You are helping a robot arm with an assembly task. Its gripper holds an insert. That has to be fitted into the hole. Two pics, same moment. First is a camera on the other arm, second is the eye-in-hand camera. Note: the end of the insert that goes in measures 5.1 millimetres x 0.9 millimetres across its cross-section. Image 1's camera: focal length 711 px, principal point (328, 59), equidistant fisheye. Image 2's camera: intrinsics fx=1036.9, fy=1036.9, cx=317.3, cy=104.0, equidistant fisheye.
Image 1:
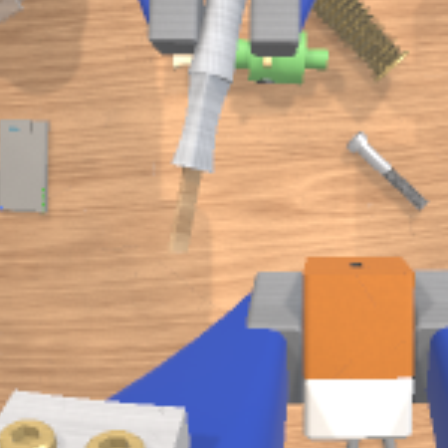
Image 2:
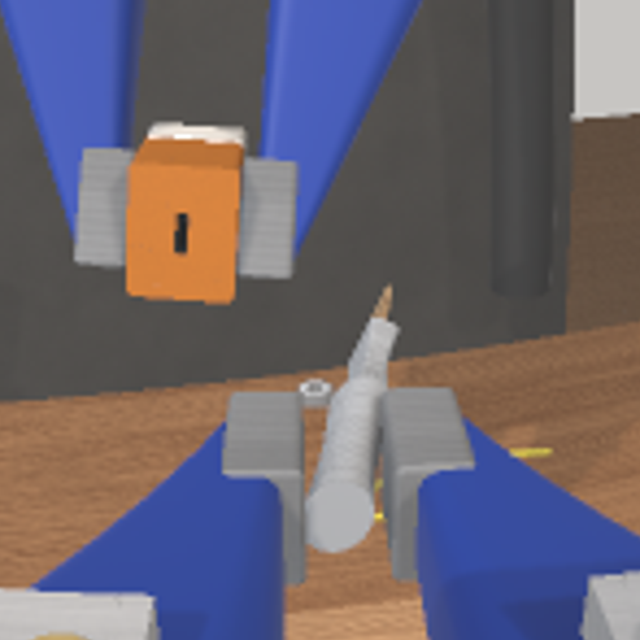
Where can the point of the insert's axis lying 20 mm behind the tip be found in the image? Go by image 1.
(200, 130)
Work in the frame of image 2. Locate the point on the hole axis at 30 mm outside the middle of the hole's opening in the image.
(153, 324)
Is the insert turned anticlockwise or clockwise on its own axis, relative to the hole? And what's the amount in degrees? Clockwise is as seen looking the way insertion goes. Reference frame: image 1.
Can't tell exactly from this view: somewhere between 27.0° clockwise and 2.0° anticlockwise. I'd look again from closer, or from another side.
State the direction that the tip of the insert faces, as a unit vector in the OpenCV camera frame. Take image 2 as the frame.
[0.15, -0.25, 0.96]
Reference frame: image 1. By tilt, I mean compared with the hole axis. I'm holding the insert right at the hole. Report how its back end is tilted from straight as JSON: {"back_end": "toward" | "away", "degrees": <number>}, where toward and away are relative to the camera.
{"back_end": "away", "degrees": 2.8}
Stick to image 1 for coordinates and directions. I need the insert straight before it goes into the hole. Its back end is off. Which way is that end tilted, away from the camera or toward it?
Away from the camera.
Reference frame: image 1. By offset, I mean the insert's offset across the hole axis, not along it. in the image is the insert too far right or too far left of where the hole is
too far left
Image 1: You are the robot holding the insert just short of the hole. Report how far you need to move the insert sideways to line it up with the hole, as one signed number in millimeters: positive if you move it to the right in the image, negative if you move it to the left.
+27.2 mm
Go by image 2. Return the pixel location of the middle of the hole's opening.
(181, 234)
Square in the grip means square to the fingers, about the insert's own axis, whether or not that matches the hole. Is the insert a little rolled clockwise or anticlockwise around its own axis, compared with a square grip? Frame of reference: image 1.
Clockwise
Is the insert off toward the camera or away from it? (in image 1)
away
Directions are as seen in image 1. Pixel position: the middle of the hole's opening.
(356, 264)
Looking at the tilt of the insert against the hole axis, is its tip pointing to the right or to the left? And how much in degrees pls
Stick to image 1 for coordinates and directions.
9.8° left
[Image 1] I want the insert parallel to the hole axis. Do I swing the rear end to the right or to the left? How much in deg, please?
9.8° left
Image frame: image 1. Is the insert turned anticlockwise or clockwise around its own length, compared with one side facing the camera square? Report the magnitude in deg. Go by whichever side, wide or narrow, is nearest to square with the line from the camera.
Unclear from this view: probably between 46.0° clockwise and 1.0° clockwise. I'd look again from closer, or from another side.
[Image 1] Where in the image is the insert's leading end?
(177, 252)
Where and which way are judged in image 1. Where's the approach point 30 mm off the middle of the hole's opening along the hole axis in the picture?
(355, 61)
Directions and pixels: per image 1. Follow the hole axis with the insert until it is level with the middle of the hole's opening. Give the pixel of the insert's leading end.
(177, 255)
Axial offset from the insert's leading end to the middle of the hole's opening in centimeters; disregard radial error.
0.05 cm
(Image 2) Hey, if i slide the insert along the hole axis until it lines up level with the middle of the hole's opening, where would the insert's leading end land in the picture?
(382, 299)
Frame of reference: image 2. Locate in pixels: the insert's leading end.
(382, 301)
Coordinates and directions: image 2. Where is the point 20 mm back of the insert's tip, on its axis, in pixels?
(367, 372)
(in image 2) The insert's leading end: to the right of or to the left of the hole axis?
Right
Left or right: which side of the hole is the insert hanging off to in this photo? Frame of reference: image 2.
right
